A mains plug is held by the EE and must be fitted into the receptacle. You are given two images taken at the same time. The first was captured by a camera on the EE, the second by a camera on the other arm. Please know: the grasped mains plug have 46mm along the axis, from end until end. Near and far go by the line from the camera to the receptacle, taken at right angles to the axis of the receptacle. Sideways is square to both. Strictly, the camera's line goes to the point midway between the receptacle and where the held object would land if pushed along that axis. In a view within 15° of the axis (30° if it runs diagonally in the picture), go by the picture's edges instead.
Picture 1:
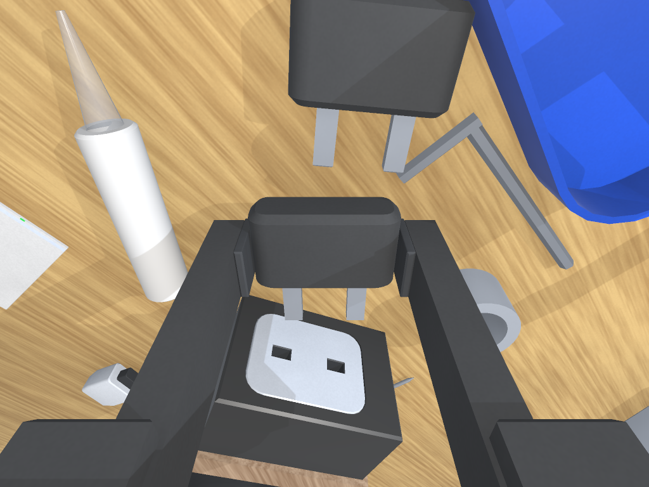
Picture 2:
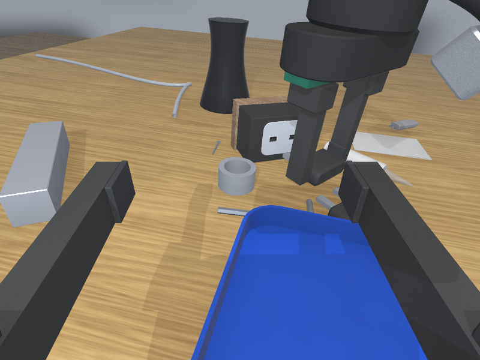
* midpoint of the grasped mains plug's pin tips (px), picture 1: (324,317)
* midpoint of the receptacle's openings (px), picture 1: (309,359)
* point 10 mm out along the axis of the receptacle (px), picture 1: (318,343)
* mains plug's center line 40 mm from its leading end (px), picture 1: (324,222)
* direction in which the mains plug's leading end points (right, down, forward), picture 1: [0.00, 0.83, 0.56]
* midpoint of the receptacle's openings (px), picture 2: (283,138)
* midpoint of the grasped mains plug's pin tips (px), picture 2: (292,151)
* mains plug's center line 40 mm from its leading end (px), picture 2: (326,170)
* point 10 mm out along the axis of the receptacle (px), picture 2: (287,142)
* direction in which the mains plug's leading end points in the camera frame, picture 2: [-0.64, -0.49, 0.59]
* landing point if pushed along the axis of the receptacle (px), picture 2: (283,142)
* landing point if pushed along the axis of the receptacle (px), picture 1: (306,348)

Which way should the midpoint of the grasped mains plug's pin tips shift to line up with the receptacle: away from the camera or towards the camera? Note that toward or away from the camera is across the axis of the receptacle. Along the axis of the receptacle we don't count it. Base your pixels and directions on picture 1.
towards

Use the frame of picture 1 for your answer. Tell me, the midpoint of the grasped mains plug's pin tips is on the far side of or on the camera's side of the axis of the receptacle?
far side

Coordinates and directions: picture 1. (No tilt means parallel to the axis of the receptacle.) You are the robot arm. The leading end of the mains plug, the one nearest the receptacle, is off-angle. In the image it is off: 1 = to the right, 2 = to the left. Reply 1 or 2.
1

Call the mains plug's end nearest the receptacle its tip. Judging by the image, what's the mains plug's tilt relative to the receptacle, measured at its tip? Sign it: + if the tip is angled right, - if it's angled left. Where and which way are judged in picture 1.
20°
